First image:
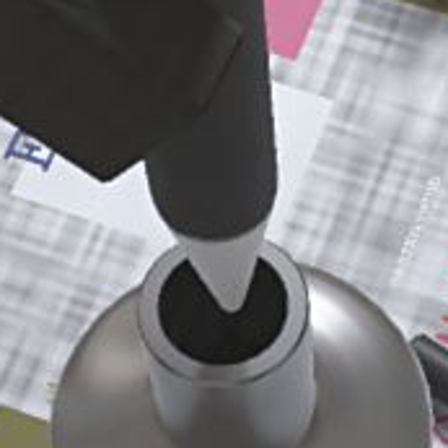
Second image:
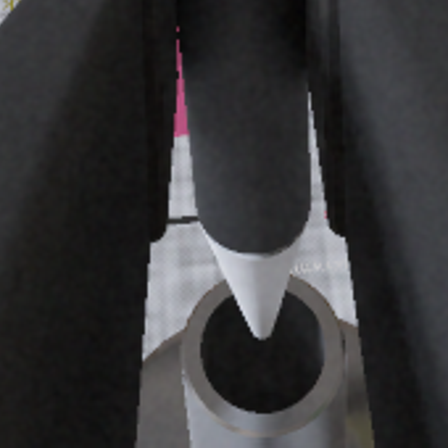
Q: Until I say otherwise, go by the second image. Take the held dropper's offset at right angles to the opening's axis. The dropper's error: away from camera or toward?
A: Away from the camera.

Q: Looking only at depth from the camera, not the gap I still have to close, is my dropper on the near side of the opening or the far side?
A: It's on the far side.
